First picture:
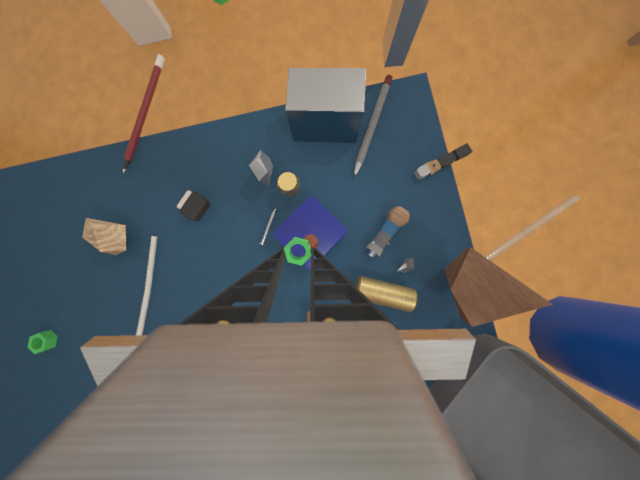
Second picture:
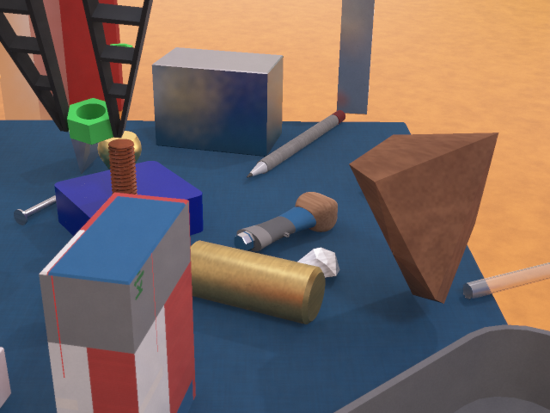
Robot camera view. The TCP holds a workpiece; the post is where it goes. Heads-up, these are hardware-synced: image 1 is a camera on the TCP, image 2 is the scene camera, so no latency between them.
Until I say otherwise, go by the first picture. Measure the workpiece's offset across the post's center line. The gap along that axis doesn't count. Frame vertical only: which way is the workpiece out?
Toward the bottom

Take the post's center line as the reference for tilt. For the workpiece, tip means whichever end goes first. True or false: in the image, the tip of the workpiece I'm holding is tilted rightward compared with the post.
False

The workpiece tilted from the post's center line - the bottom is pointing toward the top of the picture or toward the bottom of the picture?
up

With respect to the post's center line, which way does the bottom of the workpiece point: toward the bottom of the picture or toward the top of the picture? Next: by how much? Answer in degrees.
up, 14°
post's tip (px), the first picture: (310, 240)
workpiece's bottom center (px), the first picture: (298, 249)
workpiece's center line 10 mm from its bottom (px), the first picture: (297, 252)
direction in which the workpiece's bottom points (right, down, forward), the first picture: [0.00, -0.15, 0.99]
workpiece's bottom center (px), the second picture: (93, 130)
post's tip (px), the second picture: (121, 143)
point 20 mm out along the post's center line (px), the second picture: (117, 100)
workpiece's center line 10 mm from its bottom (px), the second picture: (90, 111)
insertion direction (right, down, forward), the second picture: [-0.01, 0.90, 0.43]
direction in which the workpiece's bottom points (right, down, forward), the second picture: [-0.03, 0.77, 0.64]
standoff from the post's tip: 8.0 mm
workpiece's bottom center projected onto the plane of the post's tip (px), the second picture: (95, 147)
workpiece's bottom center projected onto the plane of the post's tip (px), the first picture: (299, 250)

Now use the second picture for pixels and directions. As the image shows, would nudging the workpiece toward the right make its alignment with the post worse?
No

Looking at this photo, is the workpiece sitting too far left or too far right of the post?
It's sitting too far left.

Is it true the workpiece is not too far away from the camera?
Yes

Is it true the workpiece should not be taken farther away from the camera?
No
